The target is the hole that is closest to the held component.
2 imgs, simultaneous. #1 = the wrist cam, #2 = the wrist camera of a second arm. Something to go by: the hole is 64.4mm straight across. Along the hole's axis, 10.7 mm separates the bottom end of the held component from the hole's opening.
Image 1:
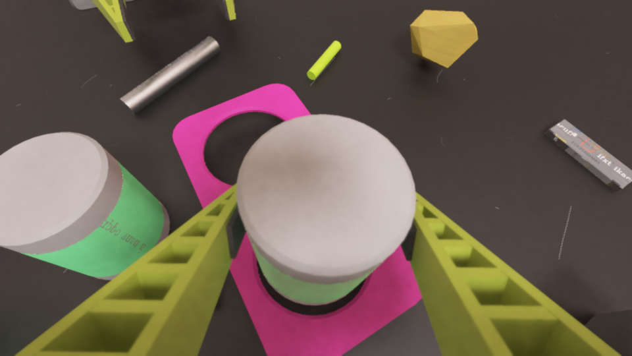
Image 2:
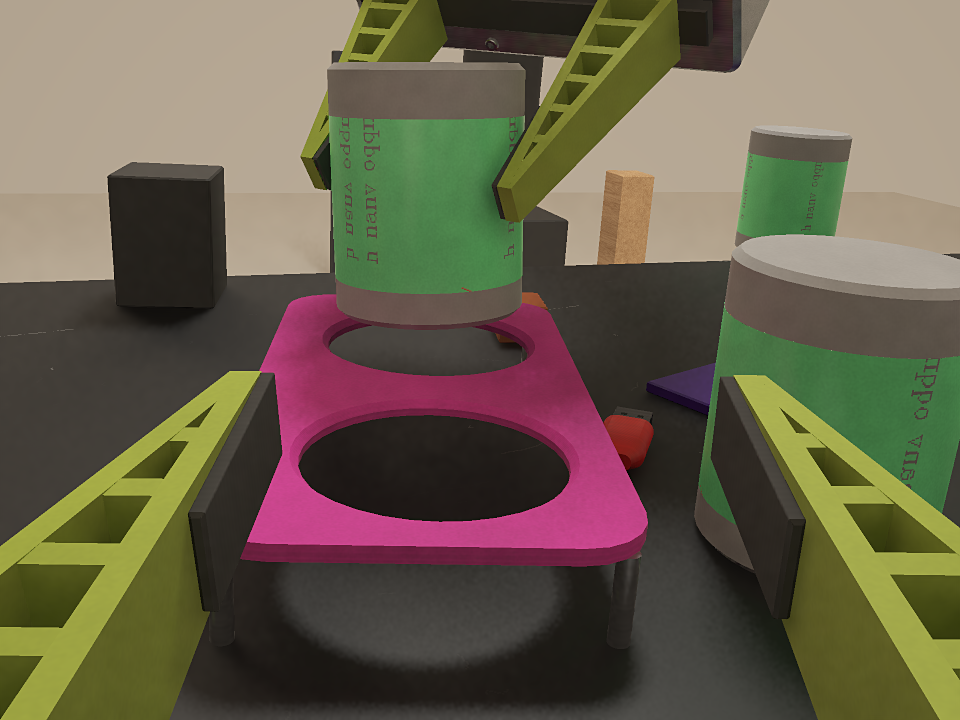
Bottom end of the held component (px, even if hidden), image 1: (313, 246)
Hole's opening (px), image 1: (313, 252)
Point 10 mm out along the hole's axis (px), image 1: (313, 247)
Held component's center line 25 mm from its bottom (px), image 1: (316, 231)
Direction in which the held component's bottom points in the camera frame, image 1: [-0.07, 0.48, 0.88]
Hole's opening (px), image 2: (429, 339)
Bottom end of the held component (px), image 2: (429, 307)
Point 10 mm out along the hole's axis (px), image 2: (430, 309)
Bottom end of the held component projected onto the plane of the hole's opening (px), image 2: (428, 339)
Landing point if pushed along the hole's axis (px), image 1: (313, 252)
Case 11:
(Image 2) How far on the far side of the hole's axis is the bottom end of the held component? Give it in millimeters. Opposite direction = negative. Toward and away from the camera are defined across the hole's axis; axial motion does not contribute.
-0.2
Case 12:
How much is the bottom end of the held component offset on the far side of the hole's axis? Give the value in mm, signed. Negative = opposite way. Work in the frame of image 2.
-0.2
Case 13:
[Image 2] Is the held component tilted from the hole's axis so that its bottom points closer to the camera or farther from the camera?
Closer
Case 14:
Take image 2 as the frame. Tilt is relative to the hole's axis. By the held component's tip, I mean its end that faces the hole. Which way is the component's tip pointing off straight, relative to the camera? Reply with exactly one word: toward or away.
toward
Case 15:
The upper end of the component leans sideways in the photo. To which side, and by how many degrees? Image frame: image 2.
Left, 3°
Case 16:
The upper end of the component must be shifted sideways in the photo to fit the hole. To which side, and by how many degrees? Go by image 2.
Right, 3°
